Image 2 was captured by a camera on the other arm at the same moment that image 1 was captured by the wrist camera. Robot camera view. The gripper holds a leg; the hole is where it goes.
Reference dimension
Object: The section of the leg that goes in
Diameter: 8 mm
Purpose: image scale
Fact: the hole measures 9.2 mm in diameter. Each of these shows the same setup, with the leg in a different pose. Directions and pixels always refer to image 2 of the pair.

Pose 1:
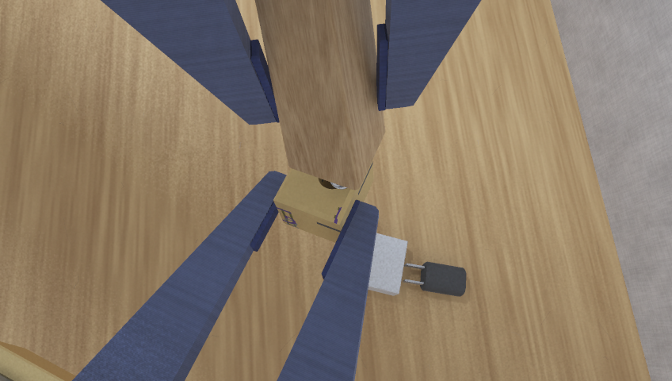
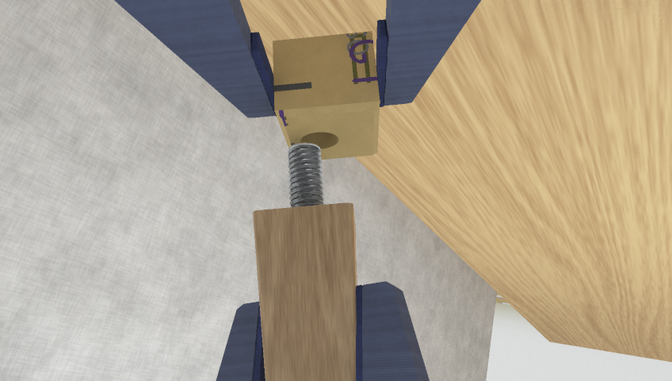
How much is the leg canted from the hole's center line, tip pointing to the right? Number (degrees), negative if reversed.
0.0
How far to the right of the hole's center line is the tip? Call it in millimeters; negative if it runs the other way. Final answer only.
-3.7

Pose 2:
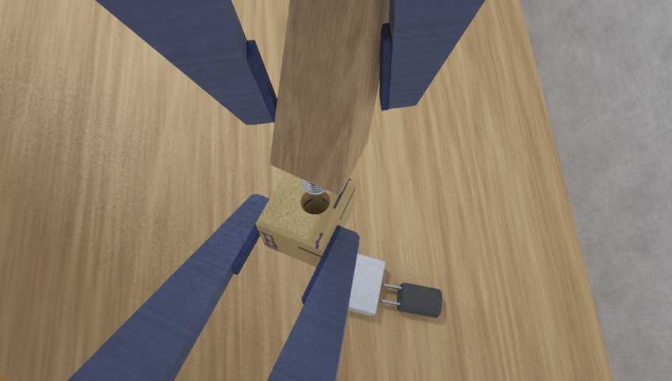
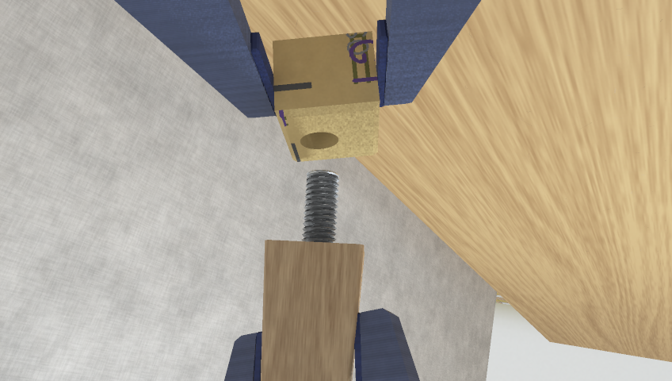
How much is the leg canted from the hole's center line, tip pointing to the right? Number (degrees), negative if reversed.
7.1
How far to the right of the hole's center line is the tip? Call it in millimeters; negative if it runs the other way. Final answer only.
0.4

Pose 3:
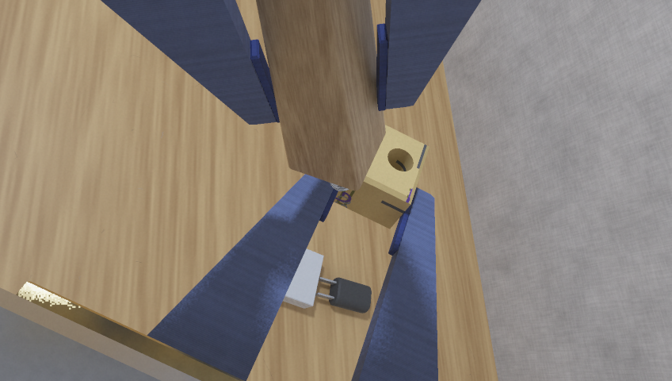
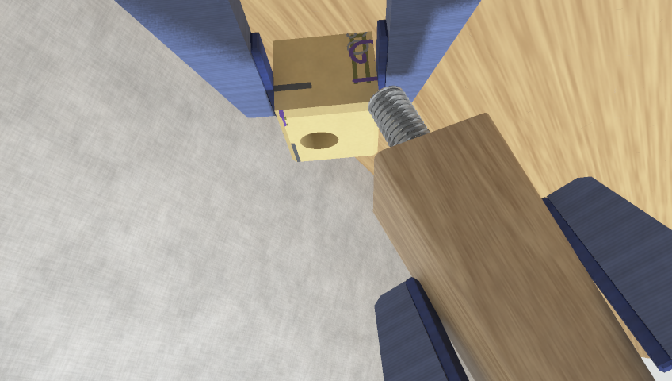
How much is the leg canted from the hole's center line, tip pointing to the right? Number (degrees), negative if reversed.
-18.8
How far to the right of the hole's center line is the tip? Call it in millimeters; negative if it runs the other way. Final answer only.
14.9

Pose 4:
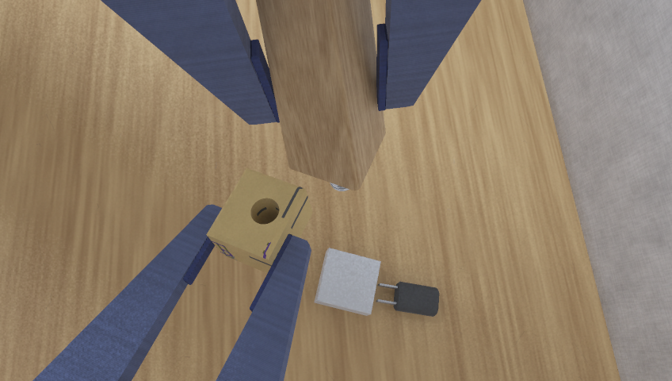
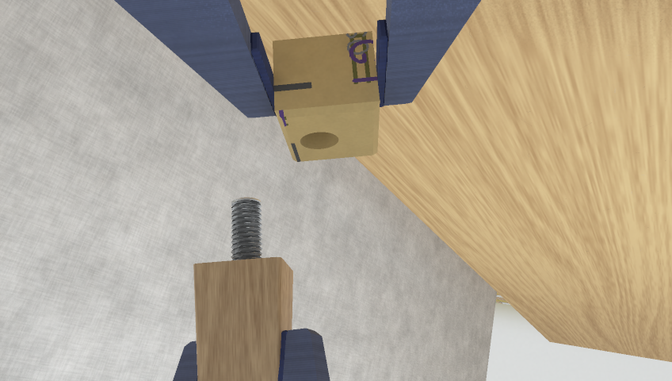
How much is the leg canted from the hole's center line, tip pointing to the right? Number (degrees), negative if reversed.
0.0
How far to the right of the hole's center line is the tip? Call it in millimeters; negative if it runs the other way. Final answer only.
-18.6

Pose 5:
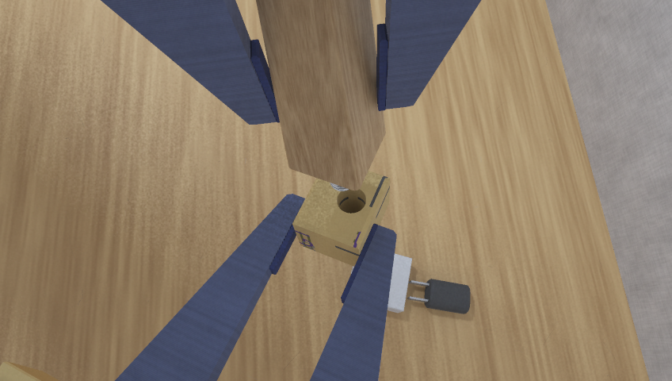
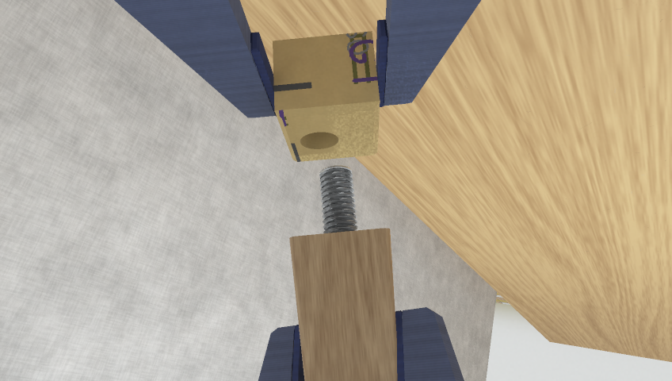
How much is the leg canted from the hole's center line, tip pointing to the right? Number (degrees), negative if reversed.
-0.6
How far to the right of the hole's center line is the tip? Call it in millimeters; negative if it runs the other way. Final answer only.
3.4
